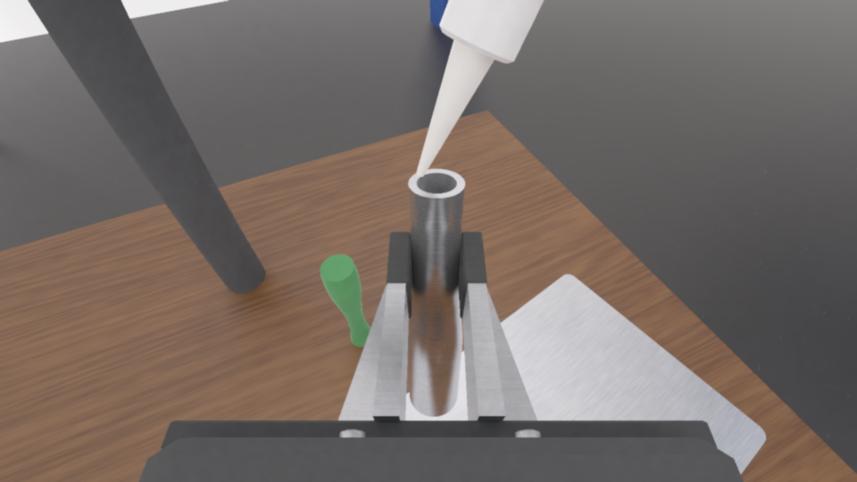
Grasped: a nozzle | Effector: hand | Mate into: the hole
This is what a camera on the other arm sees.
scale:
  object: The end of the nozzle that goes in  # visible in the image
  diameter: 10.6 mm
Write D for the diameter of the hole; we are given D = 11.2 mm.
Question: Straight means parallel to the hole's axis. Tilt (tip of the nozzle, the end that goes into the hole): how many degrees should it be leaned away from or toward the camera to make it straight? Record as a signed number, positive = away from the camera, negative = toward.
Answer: 6°
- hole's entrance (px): (436, 182)
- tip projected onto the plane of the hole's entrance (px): (419, 177)
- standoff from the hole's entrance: 0.7 mm
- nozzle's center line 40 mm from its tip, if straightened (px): (417, 10)
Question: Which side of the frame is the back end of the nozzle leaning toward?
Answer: Right
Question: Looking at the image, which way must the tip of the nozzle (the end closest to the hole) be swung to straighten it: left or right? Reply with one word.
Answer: right
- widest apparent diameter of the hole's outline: 41 px
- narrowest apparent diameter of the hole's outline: 21 px
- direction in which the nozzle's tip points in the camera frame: [-0.38, 0.77, 0.51]
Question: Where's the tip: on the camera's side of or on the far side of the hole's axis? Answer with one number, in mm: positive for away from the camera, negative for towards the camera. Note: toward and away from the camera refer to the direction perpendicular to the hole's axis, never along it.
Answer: 3.1
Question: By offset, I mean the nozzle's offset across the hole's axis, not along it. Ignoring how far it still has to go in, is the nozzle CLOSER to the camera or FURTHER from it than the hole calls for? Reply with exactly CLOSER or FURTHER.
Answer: FURTHER
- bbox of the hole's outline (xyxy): [416, 172, 457, 193]
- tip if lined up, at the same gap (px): (436, 180)
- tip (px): (419, 174)
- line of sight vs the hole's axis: 59 deg
